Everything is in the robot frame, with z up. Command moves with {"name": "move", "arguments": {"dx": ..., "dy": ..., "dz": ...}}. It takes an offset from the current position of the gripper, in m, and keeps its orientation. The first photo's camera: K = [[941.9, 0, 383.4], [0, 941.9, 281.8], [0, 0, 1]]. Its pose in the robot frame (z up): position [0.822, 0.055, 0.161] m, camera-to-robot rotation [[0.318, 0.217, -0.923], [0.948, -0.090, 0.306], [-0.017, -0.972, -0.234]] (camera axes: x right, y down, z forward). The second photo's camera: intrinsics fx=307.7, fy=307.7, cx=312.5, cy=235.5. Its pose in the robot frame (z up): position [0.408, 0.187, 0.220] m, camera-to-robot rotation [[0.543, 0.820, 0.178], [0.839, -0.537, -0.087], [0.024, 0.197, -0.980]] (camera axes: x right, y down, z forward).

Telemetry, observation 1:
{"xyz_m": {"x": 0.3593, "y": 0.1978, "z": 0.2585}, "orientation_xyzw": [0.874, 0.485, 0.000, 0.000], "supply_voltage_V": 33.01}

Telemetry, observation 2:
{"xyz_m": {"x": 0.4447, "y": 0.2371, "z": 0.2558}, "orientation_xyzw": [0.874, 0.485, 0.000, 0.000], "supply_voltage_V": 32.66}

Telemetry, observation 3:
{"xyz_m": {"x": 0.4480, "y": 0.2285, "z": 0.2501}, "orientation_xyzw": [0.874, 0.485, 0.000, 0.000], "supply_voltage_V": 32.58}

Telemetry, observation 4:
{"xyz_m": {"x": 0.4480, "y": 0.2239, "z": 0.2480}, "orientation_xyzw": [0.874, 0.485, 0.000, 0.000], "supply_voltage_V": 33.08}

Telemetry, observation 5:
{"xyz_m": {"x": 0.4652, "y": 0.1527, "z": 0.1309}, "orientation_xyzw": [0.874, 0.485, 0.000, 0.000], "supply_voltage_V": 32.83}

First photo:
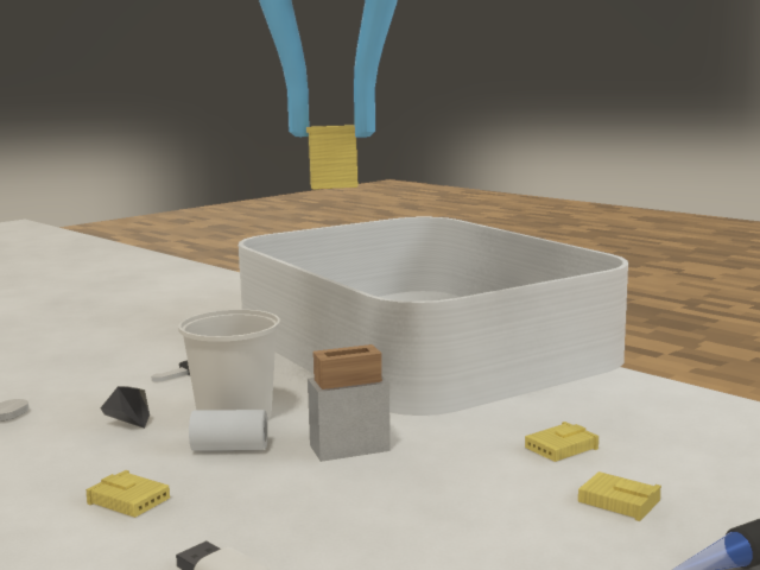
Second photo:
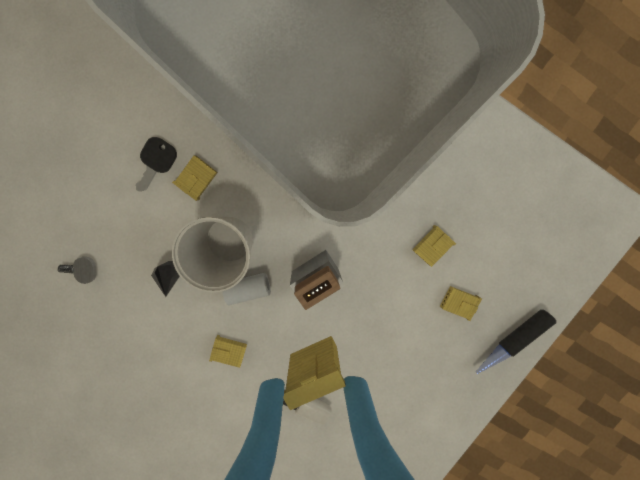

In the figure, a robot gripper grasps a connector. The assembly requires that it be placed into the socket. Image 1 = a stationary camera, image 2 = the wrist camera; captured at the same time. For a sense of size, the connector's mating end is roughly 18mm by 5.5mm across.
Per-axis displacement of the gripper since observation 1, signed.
{"x": 0.1059, "y": -0.0451, "z": -0.1276}
